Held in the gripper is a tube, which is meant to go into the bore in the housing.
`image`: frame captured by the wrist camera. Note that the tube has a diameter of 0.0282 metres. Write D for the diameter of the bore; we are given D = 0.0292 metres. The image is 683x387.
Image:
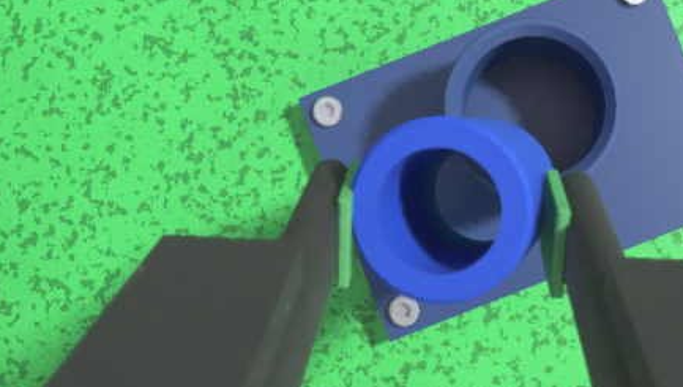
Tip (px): x=483, y=191
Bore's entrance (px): x=533, y=106
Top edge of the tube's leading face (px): x=482, y=117
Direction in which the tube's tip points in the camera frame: [0.17, -0.02, 0.98]
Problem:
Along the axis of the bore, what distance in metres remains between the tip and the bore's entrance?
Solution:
Hard to tell from nearly end-on: about 0.0000 to 0.0210 m. A side view would help.
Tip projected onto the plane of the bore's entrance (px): x=484, y=192
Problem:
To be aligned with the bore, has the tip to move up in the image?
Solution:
Yes
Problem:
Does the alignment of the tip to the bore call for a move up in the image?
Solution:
Yes
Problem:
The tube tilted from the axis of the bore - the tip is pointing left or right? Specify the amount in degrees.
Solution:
Right, 8 degrees
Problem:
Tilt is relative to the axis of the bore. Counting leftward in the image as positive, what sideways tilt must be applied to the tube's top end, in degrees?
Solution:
-8°
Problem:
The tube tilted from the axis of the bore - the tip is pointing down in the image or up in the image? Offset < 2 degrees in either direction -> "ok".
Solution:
Up
